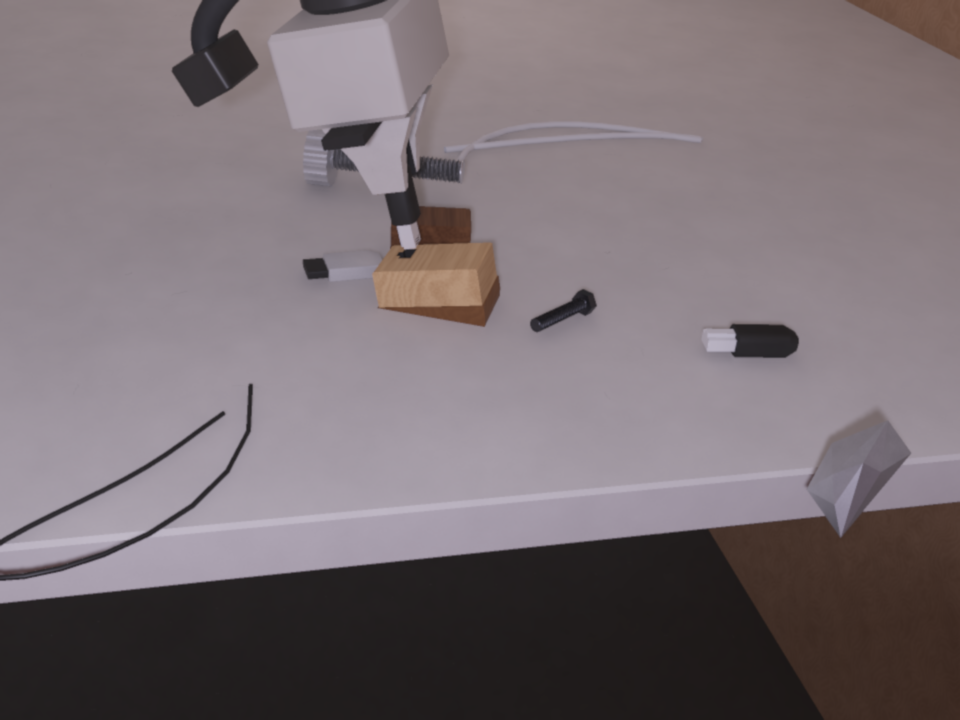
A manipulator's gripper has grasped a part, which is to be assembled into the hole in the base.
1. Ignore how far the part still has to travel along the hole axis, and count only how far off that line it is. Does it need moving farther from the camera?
No.

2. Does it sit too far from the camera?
Yes.

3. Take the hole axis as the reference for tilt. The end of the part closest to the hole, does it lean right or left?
It leans right.

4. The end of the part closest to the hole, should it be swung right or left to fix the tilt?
It should be swung left.

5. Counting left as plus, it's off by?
-3.6 mm
